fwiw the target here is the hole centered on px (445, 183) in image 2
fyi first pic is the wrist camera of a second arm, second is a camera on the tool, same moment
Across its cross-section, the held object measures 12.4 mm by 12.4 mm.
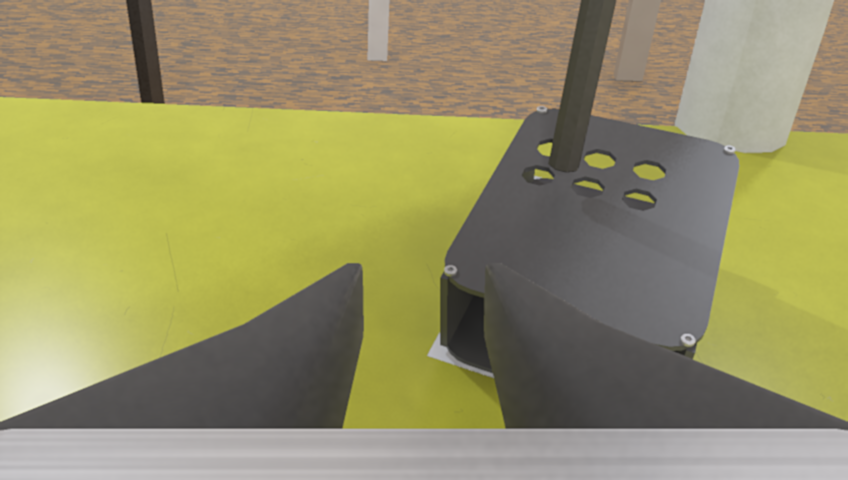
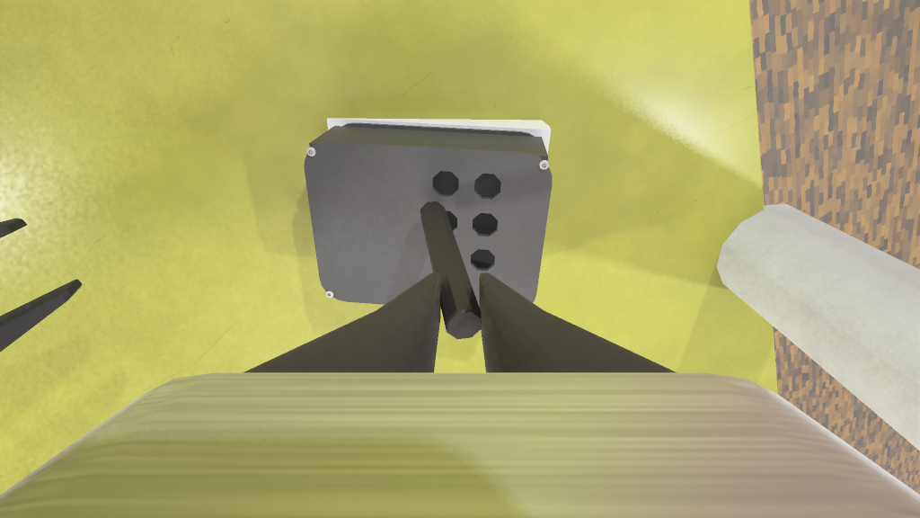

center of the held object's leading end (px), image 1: (563, 166)
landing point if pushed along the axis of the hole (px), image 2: (435, 203)
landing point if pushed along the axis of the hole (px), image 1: (560, 188)
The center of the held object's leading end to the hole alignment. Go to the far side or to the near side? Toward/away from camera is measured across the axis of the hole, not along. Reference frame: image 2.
near side
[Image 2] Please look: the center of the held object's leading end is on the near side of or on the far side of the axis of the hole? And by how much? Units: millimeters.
far side, 12.6 mm
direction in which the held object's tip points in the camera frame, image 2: [-0.17, -0.50, 0.85]
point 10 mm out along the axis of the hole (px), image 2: (443, 190)
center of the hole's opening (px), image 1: (538, 175)
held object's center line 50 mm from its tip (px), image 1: (588, 49)
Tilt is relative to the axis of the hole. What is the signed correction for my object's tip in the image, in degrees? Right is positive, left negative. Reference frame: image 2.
14°
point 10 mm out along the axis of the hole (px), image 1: (540, 156)
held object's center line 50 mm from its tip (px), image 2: (446, 260)
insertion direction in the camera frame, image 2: [0.08, -0.48, 0.87]
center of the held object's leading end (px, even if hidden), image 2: (432, 212)
